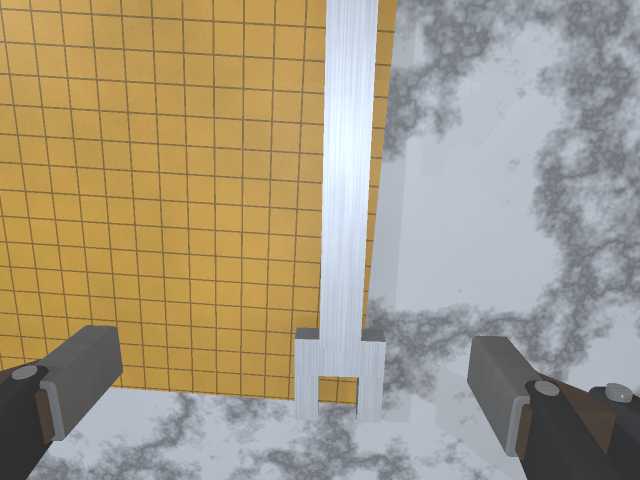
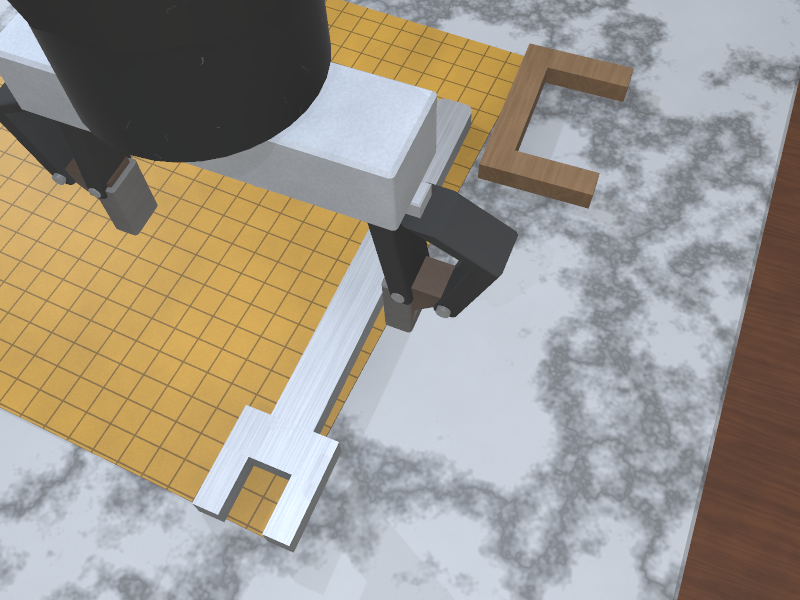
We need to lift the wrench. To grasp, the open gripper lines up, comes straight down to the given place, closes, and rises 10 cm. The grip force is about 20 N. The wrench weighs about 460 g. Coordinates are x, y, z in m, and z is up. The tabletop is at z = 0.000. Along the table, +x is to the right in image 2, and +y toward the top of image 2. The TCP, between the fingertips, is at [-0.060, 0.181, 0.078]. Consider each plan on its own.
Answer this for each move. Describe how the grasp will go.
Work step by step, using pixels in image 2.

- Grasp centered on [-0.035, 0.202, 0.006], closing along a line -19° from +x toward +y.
Open fingertips: [251, 278] and [458, 338]
Their height above the table: 0.006 m
Way in: clear.
The fingers overlap it by 0.005 m from their tips.
Width at the pads: 0.019 m
Once gripped, the pads press on it head-on.
Weight: about 460 g
Center of mass: [354, 308], 0.000 m horizontally from the middle of where it's gripped
The pads can hold that.
Answer: It's held firmly, and lifts cleanly.

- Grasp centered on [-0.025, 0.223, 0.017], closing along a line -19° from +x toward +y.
Open fingertips: [273, 226] and [480, 283]
Their height above the table: 0.017 m
Way in: clear.
Between the pads: nothing. They close 0.006 m short of it.
Answer: The fingers miss it, and close on air.

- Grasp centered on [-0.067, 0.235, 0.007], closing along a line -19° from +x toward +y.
Open fingertips: [192, 220] and [386, 274]
Their height above the table: 0.007 m
Way in: a finger hits the wrench at [391, 259].
Answer: A finger hits the wrench on the way in.

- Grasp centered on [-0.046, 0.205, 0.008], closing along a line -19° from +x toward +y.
Open fingertips: [229, 272] and [434, 331]
Their height above the table: 0.008 m
Way in: clear.
The fingers overlap it by 0.004 m from their tips.
Width at the pads: 0.019 m
Once gripped, the pads press on it head-on.
Weight: about 460 g
Center of mass: [354, 308], 0.001 m horizontally from the middle of where it's gripped
The pads can hold that.
Answer: It's held firmly, and lifts cleanly.

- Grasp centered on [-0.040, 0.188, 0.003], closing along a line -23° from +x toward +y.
Open fingertips: [243, 303] and [446, 377]
Their height above the table: 0.003 m
Way in: clear.
The fingers overlap it by 0.008 m from their tips.
Width at the pads: 0.018 m
Once gripped, the pads press on it head-on.
Weight: about 460 g
Center of mass: [354, 308], 0.015 m horizontally from the middle of where it's gripped
The pads can hold that.
Answer: It's held firmly, and lifts cleanly.

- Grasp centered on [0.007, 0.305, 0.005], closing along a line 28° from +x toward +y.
Open fingertips: [354, 168] and [523, 95]
Their height above the table: 0.005 m
Way in: a finger hits the U-shaped block at [530, 73].
Answer: A finger hits the U-shaped block on the way in.

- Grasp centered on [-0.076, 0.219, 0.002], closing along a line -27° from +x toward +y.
Open fingertips: [178, 242] and [360, 321]
Their height above the table: 0.002 m
Way in: a finger hits the wrench at [366, 300].
Answer: A finger hits the wrench on the way in.
